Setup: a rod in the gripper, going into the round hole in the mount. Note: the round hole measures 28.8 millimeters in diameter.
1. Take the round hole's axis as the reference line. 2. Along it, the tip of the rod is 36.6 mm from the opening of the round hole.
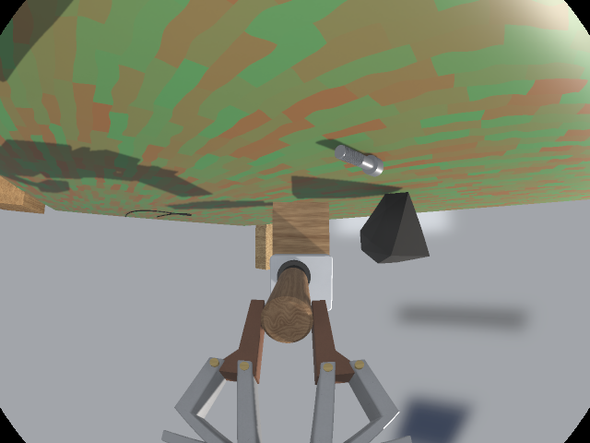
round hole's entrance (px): (293, 277)
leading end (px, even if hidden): (293, 281)
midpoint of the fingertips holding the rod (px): (288, 308)
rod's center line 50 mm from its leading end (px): (290, 295)
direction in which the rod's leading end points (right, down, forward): [0.03, 0.05, 1.00]
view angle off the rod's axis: 13°
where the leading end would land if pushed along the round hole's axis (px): (293, 275)
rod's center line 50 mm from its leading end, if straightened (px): (291, 293)
